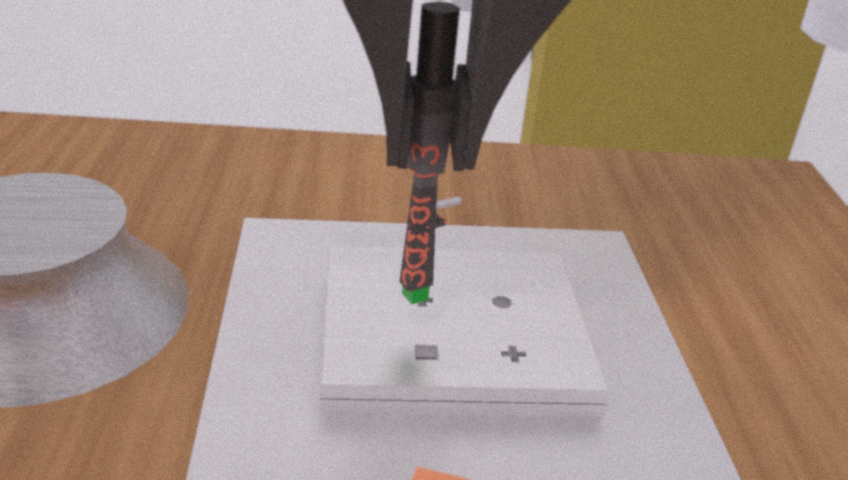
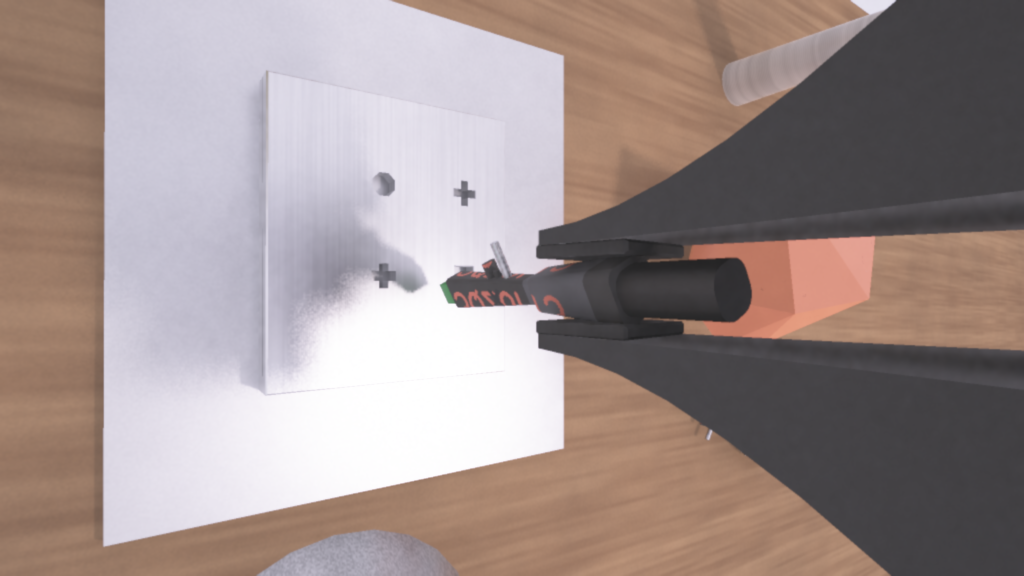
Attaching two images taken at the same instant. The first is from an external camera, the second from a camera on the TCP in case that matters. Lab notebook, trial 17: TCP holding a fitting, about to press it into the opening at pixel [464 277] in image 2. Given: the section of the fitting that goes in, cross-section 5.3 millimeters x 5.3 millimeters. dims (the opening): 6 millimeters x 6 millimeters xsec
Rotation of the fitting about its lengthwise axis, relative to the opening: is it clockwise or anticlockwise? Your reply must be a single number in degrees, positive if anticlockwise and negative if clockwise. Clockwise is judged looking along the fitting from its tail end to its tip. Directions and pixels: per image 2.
27
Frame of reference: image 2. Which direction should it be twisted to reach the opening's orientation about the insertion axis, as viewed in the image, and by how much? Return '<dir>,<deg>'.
clockwise,27
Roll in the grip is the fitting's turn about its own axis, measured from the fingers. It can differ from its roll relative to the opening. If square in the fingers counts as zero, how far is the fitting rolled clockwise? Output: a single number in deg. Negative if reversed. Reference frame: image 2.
-27
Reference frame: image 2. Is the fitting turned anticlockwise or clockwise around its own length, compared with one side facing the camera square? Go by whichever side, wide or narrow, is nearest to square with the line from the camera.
Anticlockwise
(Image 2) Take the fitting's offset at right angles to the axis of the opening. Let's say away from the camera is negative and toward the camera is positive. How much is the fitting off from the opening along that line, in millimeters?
+9.6 mm
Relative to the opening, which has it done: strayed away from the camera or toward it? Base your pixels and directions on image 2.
toward
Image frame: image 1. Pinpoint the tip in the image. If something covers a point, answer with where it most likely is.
(414, 297)
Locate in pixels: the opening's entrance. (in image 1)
(426, 352)
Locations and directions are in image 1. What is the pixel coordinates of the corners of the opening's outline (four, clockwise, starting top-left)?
(414, 344), (437, 344), (439, 359), (415, 359)
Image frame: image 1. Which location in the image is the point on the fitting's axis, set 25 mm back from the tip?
(422, 215)
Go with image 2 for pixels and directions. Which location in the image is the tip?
(451, 289)
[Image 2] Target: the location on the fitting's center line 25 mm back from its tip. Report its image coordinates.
(507, 289)
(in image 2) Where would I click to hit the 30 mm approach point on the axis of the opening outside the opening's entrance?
(528, 274)
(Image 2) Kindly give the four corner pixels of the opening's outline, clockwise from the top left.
(454, 265), (473, 266), (473, 288), (454, 288)
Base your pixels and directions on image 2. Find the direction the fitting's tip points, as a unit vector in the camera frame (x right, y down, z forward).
[-0.56, 0.00, 0.83]
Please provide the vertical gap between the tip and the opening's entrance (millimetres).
10.5
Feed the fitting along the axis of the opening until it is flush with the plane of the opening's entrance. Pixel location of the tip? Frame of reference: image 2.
(432, 289)
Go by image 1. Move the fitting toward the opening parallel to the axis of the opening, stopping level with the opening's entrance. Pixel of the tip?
(412, 329)
